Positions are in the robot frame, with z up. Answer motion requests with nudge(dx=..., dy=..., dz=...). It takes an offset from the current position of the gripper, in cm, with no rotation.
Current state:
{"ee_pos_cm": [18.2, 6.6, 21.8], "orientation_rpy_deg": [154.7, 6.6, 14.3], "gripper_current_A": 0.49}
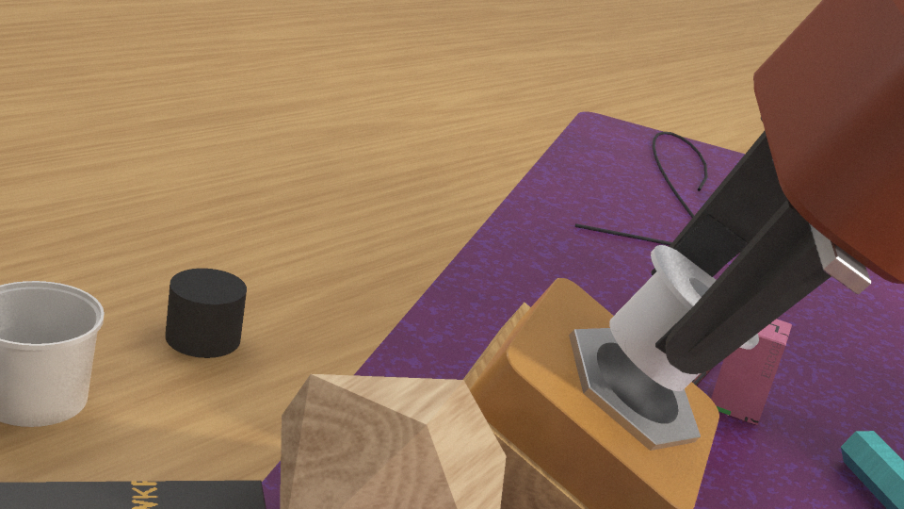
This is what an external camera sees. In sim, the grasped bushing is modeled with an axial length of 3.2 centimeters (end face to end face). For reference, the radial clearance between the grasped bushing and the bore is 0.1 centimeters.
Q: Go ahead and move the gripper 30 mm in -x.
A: nudge(dx=-3.0, dy=0.0, dz=0.0)
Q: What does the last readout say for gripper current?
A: 0.49 A
